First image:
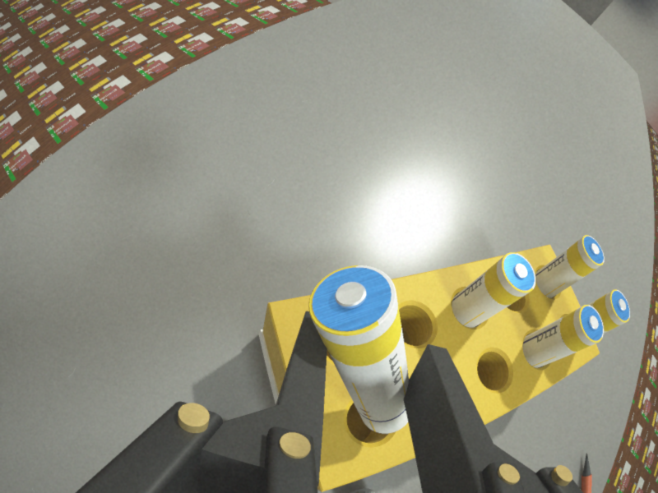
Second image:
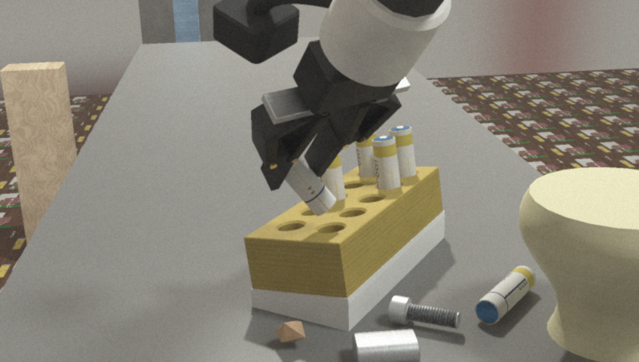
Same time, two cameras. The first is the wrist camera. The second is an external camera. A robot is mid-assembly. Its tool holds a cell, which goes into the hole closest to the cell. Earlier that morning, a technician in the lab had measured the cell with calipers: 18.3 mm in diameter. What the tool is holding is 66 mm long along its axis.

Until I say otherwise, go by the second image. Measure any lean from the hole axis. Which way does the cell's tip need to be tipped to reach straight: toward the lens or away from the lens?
Toward the lens, by 6°.

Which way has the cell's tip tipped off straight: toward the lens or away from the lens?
Away from the lens, by 6°.

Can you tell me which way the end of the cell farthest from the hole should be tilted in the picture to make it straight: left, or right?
Right

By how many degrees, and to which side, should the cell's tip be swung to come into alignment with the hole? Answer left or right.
30 degrees, left

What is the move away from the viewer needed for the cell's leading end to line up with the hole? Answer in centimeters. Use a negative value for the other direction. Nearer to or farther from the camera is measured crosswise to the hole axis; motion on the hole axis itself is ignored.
-0.21

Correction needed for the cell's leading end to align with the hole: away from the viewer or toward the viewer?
Toward

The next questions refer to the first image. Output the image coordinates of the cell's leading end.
(386, 409)

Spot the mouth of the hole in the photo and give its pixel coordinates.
(371, 419)

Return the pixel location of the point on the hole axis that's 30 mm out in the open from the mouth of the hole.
(403, 411)

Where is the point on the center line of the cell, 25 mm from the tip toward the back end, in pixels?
(377, 380)

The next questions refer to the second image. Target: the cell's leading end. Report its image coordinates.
(326, 207)

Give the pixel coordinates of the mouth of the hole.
(330, 227)

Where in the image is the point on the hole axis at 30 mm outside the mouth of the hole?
(324, 186)

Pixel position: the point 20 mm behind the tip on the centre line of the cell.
(308, 186)

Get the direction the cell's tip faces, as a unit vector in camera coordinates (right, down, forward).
[0.62, 0.72, 0.31]

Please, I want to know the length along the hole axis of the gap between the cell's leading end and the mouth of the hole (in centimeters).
1.46

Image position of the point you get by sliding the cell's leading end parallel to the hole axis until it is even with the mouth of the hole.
(328, 226)

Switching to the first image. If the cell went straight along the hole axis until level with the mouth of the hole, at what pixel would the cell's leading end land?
(372, 413)

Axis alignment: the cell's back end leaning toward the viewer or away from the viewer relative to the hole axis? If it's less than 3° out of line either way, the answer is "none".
Toward
